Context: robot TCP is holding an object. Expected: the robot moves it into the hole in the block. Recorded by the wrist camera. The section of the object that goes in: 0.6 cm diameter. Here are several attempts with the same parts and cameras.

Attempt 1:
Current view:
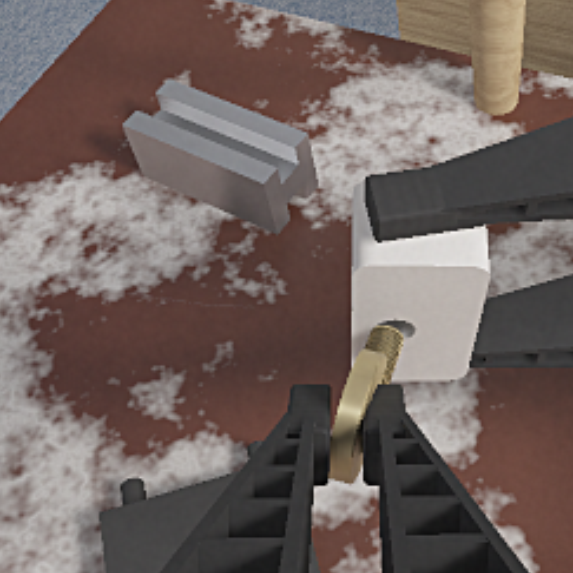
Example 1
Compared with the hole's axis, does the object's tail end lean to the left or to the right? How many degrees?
Left, 15.8°
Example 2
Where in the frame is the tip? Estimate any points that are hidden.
(387,336)
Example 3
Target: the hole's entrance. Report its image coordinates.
(394,330)
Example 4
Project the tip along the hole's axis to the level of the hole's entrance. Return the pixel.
(387,330)
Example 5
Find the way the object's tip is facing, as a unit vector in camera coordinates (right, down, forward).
[0.22, -0.70, 0.68]

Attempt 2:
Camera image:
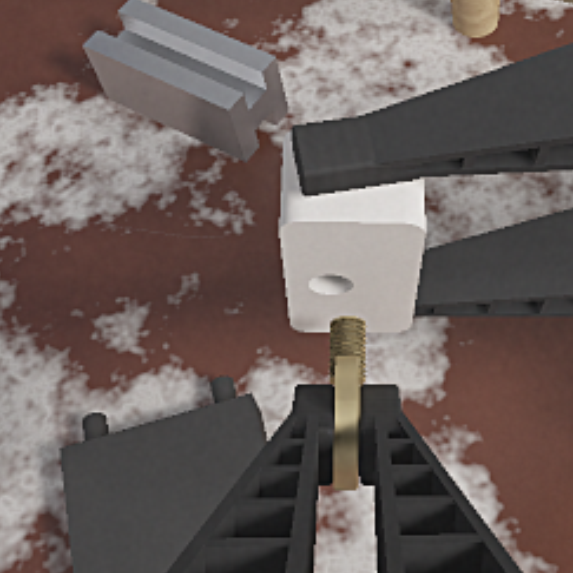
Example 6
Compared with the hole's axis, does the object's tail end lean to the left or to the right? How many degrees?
0.0°
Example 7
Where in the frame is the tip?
(348,322)
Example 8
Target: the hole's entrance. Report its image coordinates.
(330,284)
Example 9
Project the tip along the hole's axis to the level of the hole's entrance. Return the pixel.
(348,297)
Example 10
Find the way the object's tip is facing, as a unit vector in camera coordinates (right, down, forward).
[-0.04, -0.90, 0.43]

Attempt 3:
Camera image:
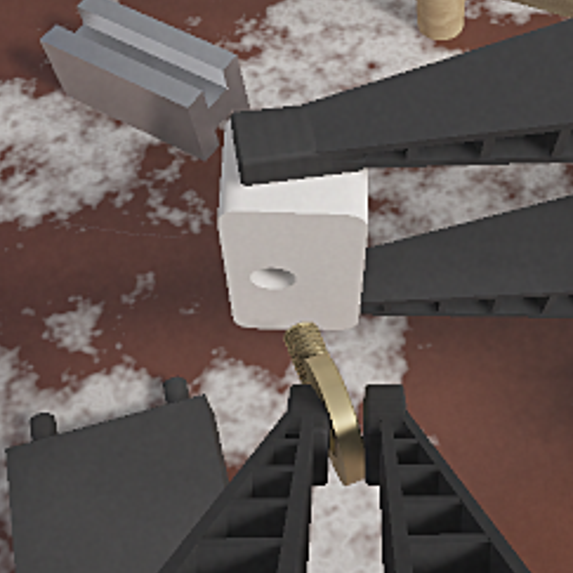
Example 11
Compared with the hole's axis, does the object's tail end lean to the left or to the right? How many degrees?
Right, 19.7°
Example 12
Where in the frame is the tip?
(300,331)
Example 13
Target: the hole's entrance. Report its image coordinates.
(273,278)
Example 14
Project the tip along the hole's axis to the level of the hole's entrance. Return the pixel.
(301,304)
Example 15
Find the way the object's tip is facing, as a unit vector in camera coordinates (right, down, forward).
[-0.40, -0.78, 0.49]

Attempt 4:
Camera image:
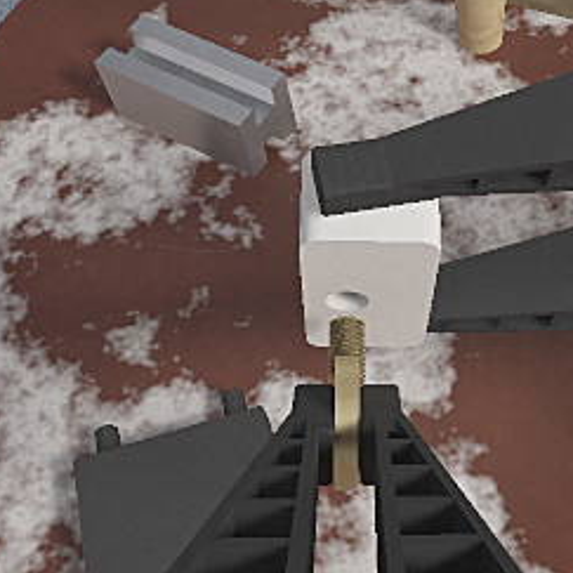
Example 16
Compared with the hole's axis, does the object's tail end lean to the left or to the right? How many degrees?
Right, 0.3°
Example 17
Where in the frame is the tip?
(347,322)
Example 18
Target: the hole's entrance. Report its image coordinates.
(347,301)
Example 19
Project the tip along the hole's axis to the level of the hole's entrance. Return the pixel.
(347,300)
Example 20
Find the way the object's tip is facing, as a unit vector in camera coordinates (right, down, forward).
[-0.05, -0.89, 0.44]

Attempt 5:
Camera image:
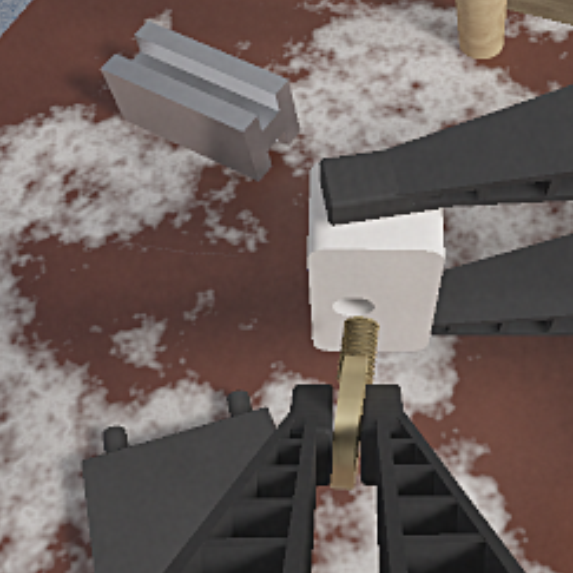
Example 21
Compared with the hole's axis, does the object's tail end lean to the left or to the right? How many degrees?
Left, 6.0°
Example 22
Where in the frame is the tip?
(361,323)
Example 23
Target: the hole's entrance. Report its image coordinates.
(353,307)
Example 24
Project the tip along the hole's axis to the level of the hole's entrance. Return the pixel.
(361,294)
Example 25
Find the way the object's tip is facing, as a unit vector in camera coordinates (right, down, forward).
[0.06, -0.89, 0.46]
